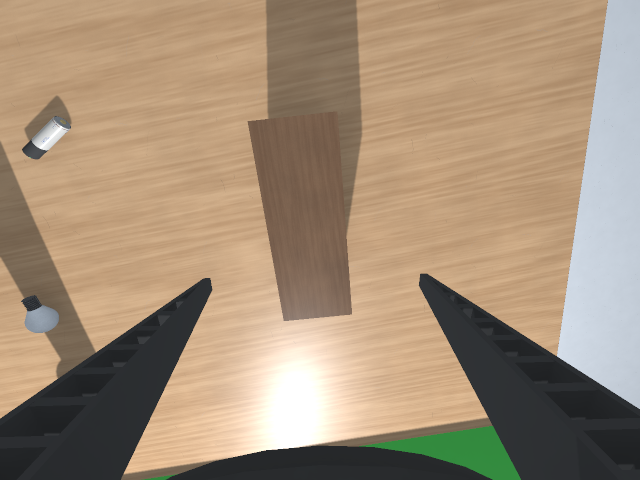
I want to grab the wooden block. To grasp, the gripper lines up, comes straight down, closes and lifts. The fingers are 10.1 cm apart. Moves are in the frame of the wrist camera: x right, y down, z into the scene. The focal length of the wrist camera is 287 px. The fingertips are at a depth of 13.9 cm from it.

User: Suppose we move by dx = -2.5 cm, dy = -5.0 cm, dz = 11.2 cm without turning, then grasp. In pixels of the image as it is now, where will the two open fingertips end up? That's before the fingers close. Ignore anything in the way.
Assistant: (231, 206) and (346, 204)

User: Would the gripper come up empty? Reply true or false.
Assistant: false

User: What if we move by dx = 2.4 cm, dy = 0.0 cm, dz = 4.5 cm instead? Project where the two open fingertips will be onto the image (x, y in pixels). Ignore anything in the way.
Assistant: (275, 273) and (432, 269)

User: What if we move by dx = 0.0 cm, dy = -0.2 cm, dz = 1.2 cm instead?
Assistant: (219, 276) and (411, 272)

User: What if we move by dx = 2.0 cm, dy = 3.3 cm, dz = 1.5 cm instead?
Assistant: (258, 341) and (446, 337)

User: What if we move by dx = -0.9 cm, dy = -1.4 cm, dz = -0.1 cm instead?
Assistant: (191, 255) and (401, 251)

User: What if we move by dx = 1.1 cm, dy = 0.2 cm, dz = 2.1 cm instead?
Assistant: (246, 281) and (426, 277)

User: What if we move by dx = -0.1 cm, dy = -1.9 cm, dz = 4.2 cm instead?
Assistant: (235, 244) and (395, 241)

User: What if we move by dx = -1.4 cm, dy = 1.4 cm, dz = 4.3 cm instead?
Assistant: (214, 296) and (374, 292)

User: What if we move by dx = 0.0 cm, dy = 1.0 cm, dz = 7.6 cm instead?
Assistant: (249, 281) and (384, 278)
